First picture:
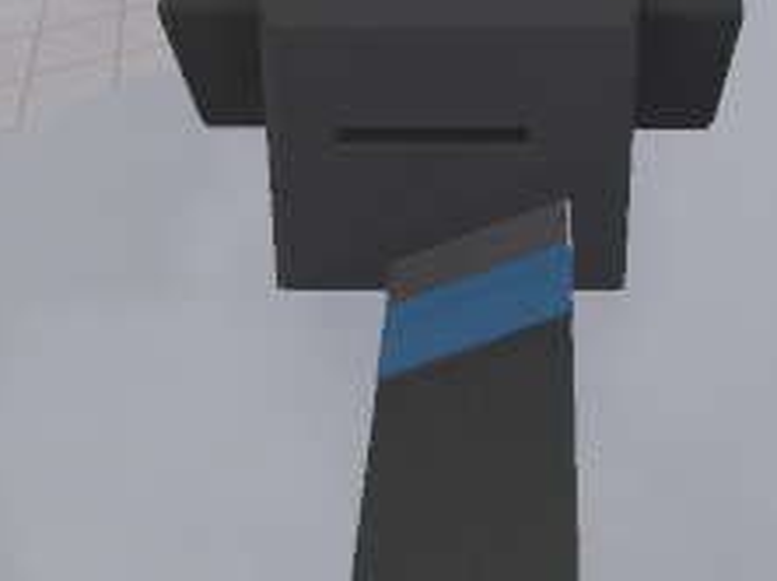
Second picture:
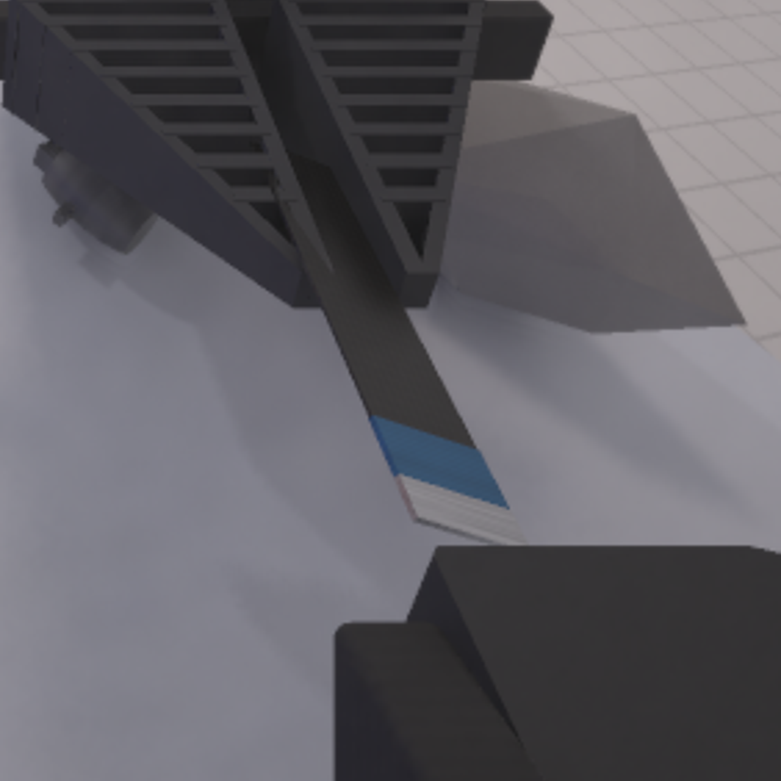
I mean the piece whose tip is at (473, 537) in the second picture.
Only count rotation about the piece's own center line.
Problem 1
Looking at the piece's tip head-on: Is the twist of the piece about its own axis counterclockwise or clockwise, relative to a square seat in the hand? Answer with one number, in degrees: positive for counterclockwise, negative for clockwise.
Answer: -26
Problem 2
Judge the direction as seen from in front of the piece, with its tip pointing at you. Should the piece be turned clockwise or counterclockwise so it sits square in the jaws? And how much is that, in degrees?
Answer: counterclockwise, 26°
